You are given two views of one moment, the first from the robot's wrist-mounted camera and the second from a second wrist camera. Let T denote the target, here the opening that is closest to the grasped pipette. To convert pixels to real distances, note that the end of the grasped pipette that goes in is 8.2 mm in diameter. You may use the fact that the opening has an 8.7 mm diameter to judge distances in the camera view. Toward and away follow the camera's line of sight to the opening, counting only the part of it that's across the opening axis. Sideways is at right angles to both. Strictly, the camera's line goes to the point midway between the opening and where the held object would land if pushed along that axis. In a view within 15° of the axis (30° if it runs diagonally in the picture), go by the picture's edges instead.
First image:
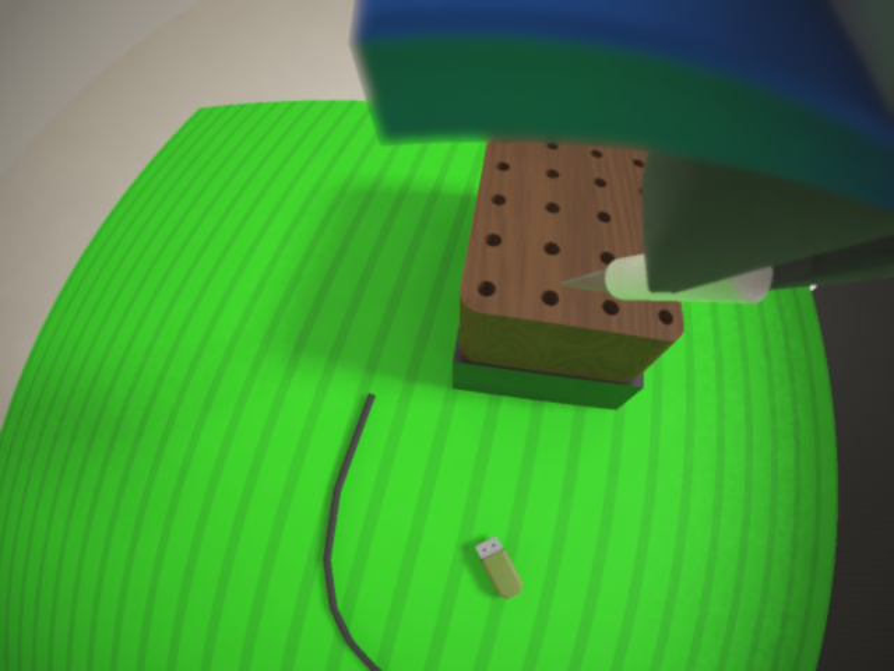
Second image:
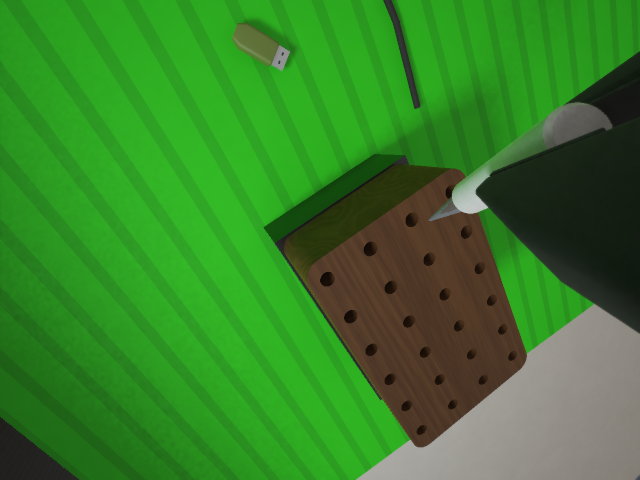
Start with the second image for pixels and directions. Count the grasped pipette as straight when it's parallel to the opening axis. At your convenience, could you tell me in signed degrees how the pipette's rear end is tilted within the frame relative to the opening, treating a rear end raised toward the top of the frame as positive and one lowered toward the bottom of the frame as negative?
+12°
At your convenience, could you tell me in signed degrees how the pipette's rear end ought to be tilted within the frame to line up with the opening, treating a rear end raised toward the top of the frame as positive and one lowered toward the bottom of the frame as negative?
-12°
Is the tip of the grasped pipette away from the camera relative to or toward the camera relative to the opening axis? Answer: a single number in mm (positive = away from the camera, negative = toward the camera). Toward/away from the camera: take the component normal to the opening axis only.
-5.3
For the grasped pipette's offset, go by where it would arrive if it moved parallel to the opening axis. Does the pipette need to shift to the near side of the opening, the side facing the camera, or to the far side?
far
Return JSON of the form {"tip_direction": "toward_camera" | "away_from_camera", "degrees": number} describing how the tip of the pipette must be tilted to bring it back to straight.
{"tip_direction": "toward_camera", "degrees": 30}
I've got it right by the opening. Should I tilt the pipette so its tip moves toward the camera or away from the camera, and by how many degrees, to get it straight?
Tip toward the camera, 30°
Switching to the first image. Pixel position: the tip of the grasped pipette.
[562, 284]
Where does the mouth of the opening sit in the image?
[550, 297]
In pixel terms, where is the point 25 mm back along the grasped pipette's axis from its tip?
[586, 282]
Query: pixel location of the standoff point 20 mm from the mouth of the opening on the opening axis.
[559, 272]
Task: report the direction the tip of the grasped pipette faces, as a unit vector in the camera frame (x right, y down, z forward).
[-0.08, -0.10, 0.99]
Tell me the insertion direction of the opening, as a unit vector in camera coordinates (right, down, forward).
[-0.01, 0.44, 0.90]
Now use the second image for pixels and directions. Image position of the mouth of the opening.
[411, 219]
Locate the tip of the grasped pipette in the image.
[430, 219]
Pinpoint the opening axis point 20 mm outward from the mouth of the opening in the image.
[435, 228]
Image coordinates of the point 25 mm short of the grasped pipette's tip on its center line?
[445, 210]
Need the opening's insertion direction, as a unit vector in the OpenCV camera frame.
[-0.31, -0.25, 0.92]
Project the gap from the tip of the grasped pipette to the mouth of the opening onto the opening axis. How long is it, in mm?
20.3 mm
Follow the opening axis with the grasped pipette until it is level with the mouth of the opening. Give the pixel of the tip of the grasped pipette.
[406, 212]
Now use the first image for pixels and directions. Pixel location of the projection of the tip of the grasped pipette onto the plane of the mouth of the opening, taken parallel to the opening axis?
[551, 309]
